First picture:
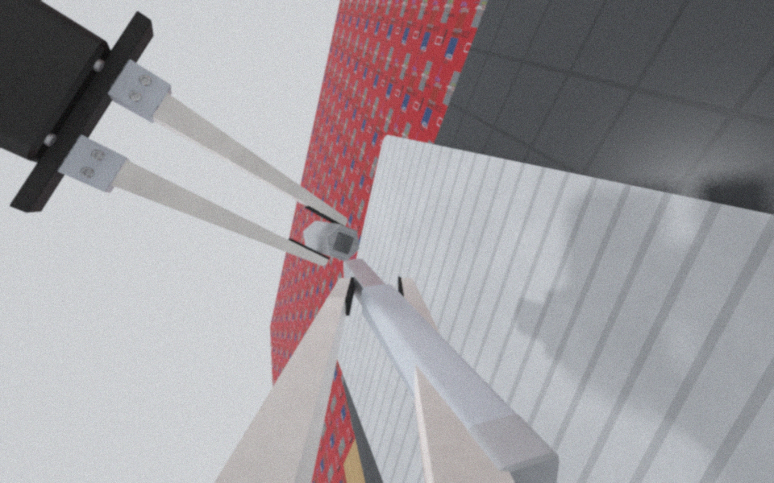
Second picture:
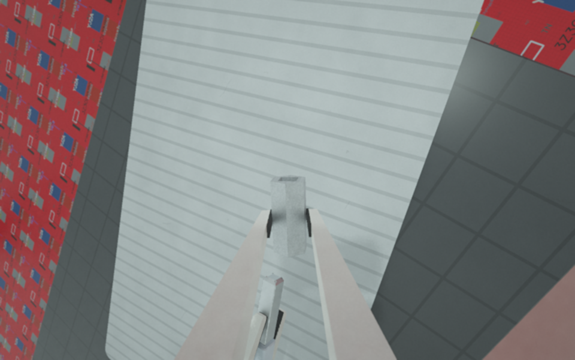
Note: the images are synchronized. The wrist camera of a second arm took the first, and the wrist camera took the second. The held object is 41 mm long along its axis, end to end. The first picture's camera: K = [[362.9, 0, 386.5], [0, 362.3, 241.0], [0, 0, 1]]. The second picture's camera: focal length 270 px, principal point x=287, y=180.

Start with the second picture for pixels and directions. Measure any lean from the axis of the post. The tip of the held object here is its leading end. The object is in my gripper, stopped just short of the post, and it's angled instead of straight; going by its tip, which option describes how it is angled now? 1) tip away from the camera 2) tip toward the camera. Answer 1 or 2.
1

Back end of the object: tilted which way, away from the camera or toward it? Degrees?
Toward the camera, 6.9°

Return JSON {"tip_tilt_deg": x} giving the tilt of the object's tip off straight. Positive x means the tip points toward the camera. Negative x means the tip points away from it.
{"tip_tilt_deg": -6.9}

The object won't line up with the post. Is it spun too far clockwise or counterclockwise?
It's spun 25.0° too far counterclockwise.

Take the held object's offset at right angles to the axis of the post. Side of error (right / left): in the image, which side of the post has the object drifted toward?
Right

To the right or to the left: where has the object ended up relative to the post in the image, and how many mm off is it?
To the right, 6 mm

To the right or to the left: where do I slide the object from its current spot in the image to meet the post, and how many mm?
To the left, 6 mm

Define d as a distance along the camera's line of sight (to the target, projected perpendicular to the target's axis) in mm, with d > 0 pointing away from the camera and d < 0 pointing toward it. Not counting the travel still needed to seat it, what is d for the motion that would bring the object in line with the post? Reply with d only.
4

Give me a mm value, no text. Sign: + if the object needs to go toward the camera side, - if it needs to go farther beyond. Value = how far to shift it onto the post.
-4

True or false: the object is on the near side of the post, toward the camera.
True

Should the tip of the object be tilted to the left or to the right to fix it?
The tip should be tilted to the left.
